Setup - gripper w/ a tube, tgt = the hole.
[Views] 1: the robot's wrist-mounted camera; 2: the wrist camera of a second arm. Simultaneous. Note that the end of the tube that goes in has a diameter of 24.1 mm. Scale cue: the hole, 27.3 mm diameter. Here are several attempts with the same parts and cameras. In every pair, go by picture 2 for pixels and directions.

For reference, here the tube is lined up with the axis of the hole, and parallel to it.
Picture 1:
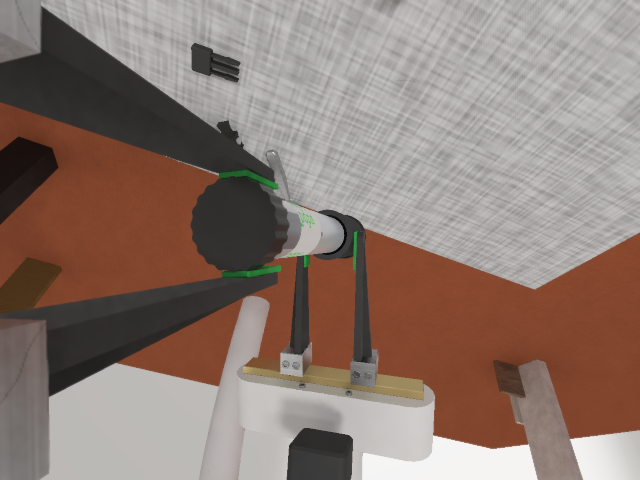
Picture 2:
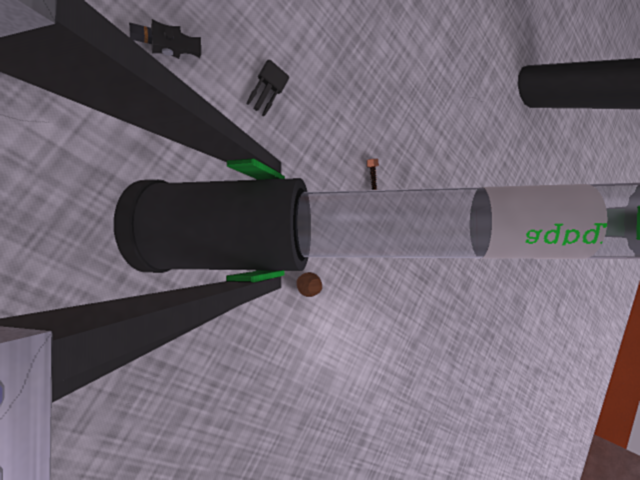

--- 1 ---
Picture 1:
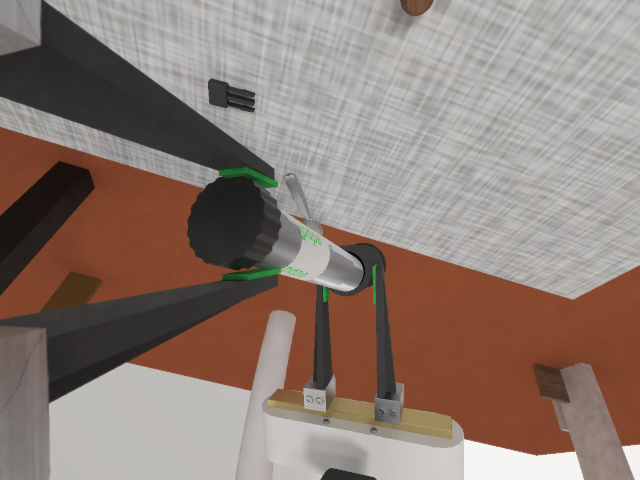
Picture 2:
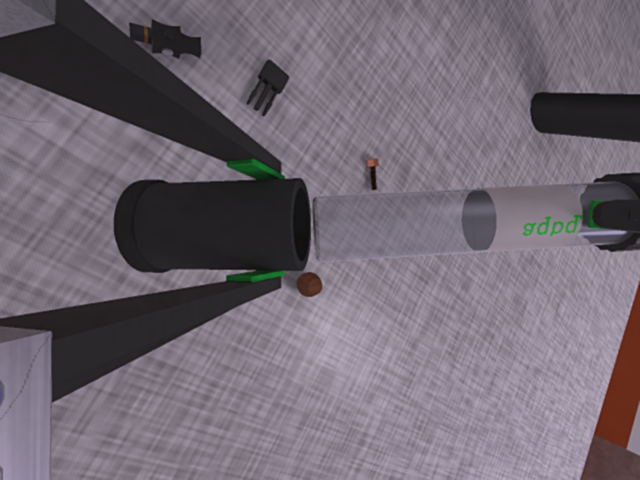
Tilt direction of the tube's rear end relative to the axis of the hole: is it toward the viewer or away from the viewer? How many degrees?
Away, 13 deg
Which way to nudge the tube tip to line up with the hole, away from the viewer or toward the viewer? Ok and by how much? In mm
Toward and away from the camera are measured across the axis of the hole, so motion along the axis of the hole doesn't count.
Away, 1.2 mm
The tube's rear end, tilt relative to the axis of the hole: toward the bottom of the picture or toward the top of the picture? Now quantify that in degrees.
Up, 3 deg
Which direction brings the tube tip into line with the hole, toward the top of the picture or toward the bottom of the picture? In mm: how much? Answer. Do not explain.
Up, 1.8 mm
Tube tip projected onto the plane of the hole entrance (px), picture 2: (301, 229)

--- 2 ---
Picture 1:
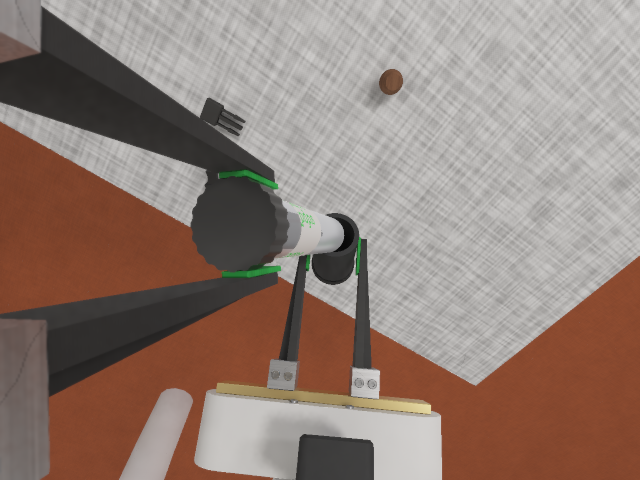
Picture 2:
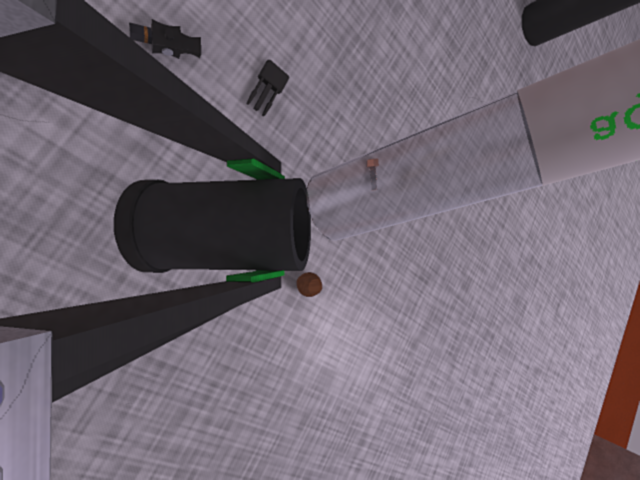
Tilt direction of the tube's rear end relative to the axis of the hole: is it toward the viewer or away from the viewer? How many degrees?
Toward, 23 deg
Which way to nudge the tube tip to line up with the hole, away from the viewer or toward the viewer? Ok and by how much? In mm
Away, 5.0 mm
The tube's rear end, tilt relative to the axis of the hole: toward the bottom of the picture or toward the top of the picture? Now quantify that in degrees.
Up, 14 deg
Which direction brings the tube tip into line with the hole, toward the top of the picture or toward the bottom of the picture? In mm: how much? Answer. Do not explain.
Down, 6.0 mm
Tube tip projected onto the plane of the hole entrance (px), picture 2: (298, 208)

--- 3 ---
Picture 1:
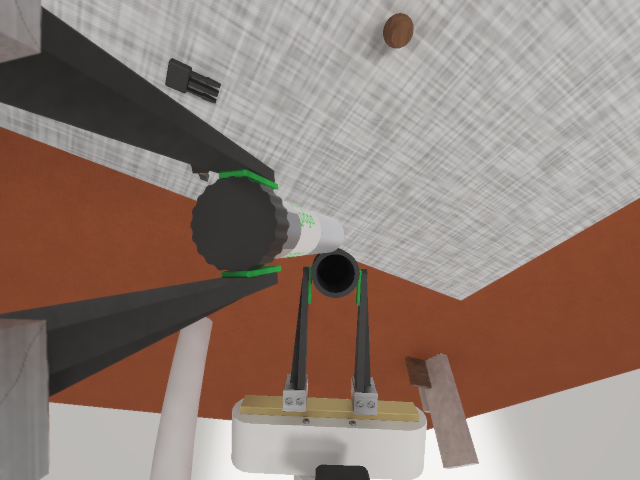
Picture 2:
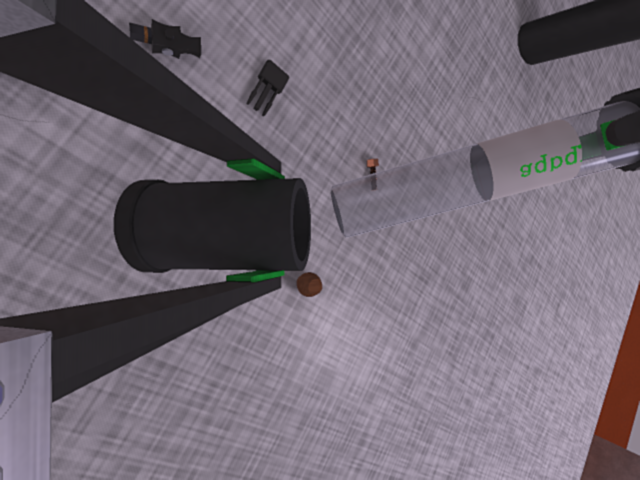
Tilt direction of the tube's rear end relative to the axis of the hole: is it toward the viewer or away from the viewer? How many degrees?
0 deg
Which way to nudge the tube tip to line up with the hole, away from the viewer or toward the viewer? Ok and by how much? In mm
Toward, 27.3 mm
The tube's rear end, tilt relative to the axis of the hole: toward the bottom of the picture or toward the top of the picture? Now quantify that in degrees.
Up, 14 deg
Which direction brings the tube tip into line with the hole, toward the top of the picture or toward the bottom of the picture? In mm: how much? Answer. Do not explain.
Down, 4.8 mm
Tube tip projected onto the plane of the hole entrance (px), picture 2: (315, 212)

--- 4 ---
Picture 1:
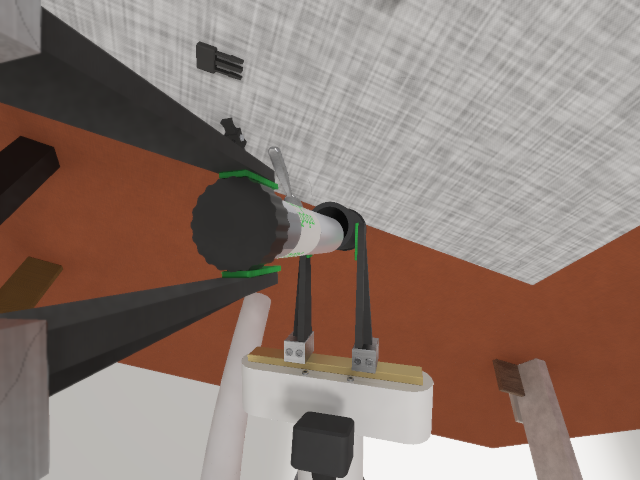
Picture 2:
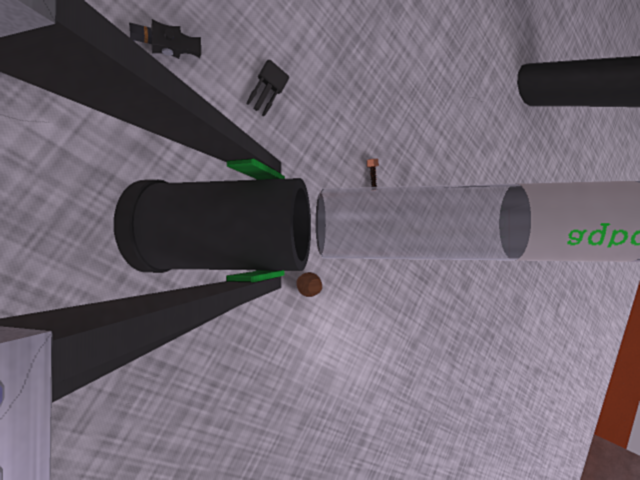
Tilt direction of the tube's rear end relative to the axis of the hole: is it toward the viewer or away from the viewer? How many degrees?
0 deg
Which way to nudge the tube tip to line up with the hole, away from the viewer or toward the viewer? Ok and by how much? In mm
Away, 6.5 mm
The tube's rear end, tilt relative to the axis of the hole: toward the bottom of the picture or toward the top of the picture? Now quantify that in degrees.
0 deg
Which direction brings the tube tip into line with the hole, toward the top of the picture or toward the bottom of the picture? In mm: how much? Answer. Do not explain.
Down, 0.3 mm
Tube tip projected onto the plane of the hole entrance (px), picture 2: (298, 223)
